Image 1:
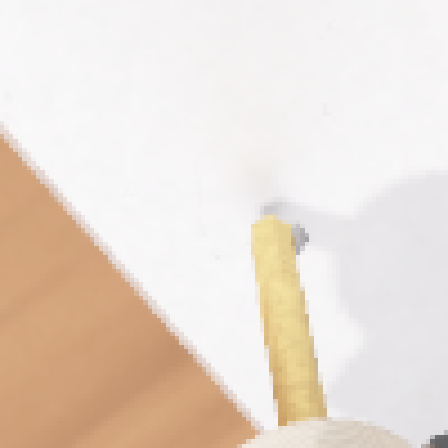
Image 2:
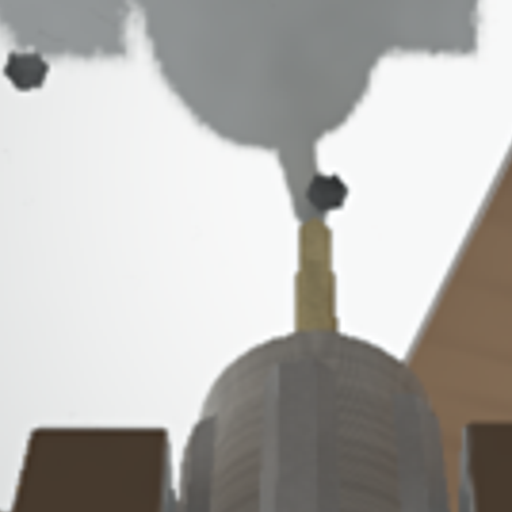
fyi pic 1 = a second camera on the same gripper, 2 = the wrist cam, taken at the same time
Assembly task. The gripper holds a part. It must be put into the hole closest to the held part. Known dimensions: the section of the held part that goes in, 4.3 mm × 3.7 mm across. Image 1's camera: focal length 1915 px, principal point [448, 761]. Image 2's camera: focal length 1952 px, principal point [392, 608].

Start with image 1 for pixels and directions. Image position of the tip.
[269, 232]
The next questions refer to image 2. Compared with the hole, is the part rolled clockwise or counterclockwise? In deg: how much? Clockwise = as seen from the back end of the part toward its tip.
Counterclockwise, 24°
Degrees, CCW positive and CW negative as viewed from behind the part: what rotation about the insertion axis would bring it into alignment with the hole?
-24°
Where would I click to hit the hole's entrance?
[328, 192]
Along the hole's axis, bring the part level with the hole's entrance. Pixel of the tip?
[314, 223]
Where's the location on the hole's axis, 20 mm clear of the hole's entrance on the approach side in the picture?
[330, 279]
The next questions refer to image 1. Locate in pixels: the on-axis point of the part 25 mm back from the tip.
[299, 398]
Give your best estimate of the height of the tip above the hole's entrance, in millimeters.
3.2 mm
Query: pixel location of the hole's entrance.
[285, 239]
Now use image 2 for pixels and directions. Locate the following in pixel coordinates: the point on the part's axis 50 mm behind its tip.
[317, 500]
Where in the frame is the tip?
[314, 236]
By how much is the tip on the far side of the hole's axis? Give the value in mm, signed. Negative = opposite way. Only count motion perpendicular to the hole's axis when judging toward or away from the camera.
+3.3
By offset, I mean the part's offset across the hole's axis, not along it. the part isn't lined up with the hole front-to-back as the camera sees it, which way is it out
back, away from the camera
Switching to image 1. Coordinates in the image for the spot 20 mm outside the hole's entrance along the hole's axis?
[309, 366]
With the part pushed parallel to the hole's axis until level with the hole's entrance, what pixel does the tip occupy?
[266, 213]
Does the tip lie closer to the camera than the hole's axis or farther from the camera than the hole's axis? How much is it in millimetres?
Closer, 3.3 mm
